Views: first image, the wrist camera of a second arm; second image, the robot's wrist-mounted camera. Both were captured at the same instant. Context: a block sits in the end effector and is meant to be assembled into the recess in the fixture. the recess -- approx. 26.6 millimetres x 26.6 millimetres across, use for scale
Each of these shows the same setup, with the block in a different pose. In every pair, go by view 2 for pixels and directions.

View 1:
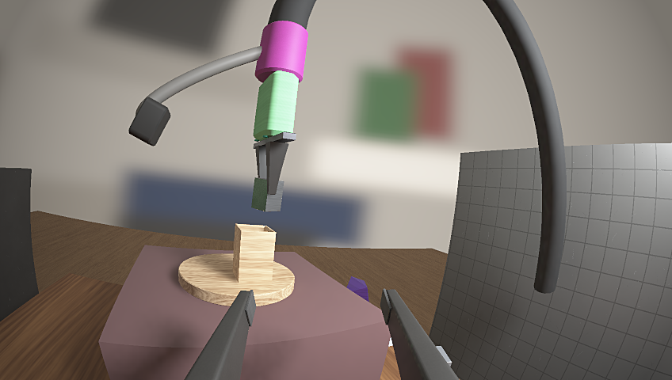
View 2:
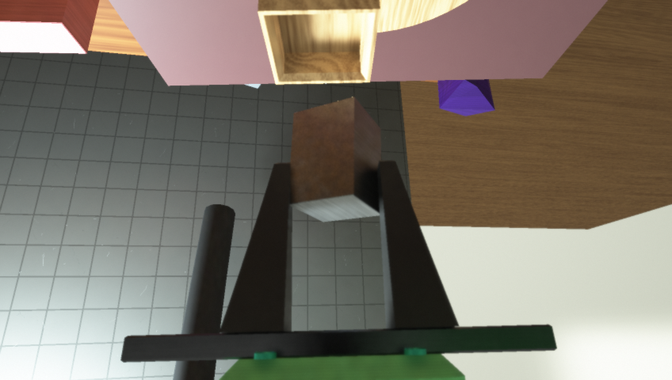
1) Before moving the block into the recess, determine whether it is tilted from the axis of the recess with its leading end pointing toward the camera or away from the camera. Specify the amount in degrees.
0 deg
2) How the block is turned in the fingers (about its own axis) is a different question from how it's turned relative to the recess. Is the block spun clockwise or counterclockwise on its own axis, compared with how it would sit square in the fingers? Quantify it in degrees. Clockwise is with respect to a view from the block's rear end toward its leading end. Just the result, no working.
28 deg counterclockwise
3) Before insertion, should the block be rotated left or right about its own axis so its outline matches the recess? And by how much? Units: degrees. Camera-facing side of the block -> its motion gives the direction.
28 deg right
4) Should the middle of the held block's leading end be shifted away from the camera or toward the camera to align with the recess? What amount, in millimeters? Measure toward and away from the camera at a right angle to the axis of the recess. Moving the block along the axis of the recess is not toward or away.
10.9 mm toward
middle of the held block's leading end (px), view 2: (338, 120)
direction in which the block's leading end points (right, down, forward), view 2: [0.02, -0.94, 0.34]
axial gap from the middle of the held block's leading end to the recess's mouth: 18.4 mm

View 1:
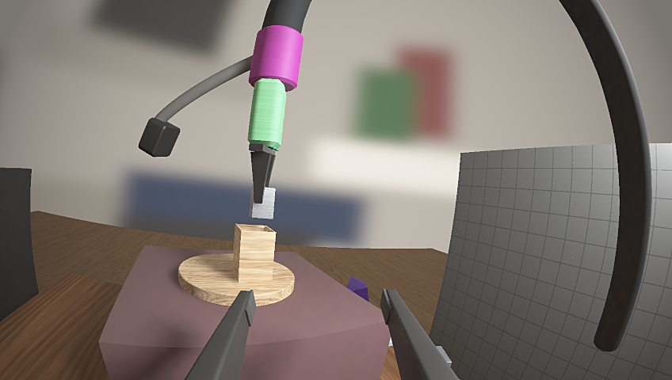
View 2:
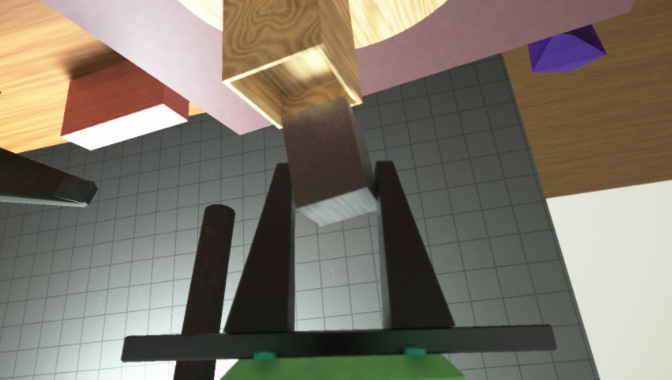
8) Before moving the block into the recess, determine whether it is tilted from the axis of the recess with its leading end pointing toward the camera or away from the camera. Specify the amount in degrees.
2 deg away
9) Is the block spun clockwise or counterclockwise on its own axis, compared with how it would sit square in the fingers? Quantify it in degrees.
18 deg counterclockwise
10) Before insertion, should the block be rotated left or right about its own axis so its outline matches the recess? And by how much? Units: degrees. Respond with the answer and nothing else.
5 deg left
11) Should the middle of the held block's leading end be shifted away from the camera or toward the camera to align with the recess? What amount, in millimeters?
3.8 mm toward
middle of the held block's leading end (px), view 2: (323, 123)
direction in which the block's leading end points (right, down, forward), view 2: [-0.19, -0.91, 0.38]
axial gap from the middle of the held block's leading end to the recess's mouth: 9.5 mm

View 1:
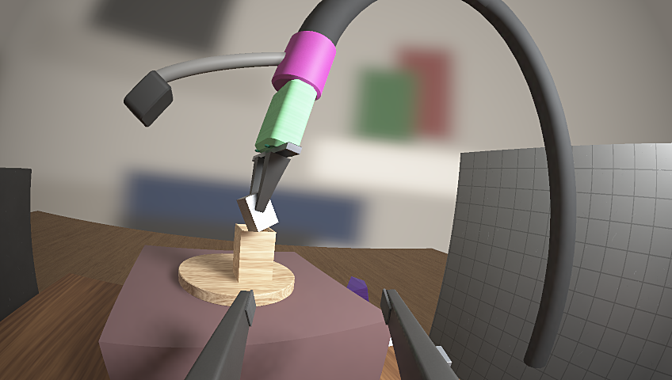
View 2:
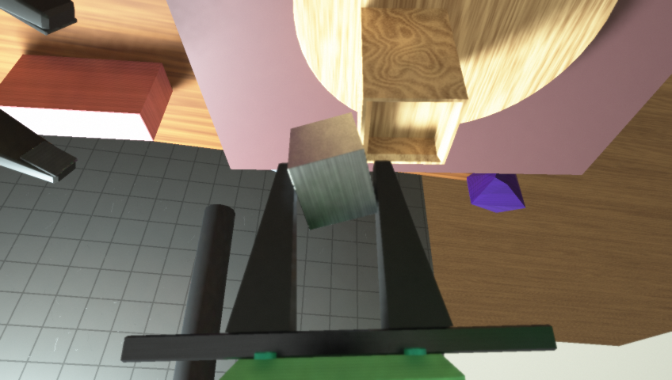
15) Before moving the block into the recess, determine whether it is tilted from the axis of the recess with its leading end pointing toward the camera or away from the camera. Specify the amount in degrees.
26 deg away
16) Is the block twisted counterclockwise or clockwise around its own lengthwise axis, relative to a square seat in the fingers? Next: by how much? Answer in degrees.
13 deg counterclockwise
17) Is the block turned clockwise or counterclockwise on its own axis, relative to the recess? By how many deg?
13 deg counterclockwise
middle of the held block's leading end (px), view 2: (328, 148)
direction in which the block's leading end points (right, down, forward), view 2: [-0.08, -0.49, 0.87]
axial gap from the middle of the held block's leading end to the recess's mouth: 6.5 mm

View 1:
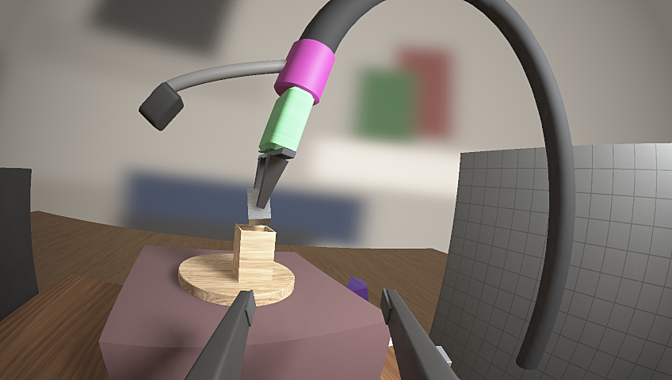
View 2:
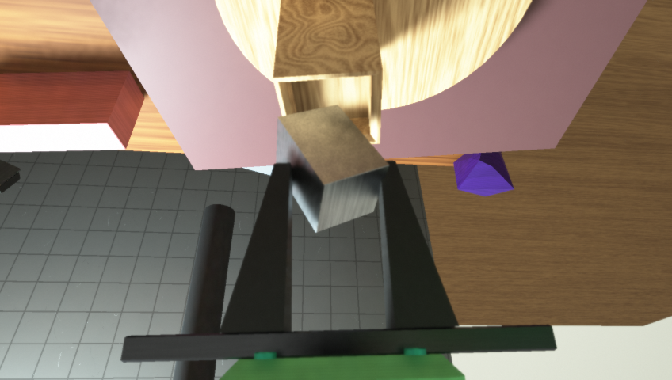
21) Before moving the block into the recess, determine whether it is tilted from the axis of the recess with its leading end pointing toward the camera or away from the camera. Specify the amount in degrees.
5 deg away
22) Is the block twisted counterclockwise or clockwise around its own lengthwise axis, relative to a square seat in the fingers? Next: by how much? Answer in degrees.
10 deg clockwise
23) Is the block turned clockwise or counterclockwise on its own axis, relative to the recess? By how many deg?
14 deg clockwise
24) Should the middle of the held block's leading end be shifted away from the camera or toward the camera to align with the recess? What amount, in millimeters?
2.9 mm toward
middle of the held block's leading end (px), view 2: (305, 136)
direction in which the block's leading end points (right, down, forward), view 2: [-0.48, -0.69, 0.54]
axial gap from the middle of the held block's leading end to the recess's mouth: 7.3 mm

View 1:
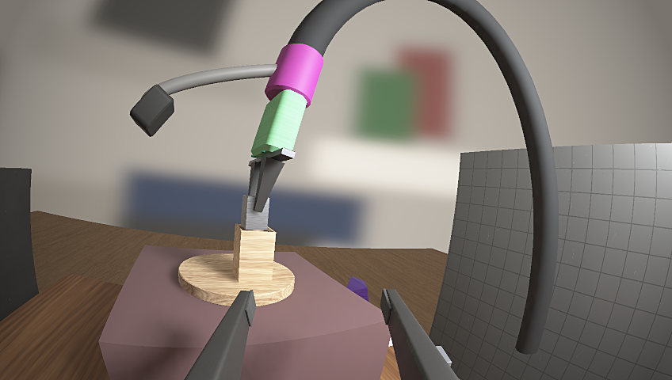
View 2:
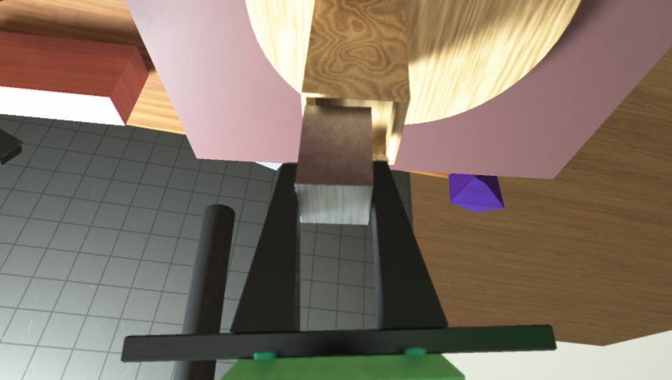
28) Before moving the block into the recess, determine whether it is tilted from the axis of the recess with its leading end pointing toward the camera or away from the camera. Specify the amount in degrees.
1 deg away
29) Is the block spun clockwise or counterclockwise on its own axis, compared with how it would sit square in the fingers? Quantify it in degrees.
0 deg
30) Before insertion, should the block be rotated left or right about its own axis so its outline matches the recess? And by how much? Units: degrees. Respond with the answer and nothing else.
2 deg right
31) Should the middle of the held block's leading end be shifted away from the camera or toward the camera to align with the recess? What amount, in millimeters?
2.6 mm away
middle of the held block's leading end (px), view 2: (337, 129)
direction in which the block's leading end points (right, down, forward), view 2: [0.04, -0.83, 0.56]
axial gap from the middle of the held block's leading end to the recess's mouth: 1.0 mm
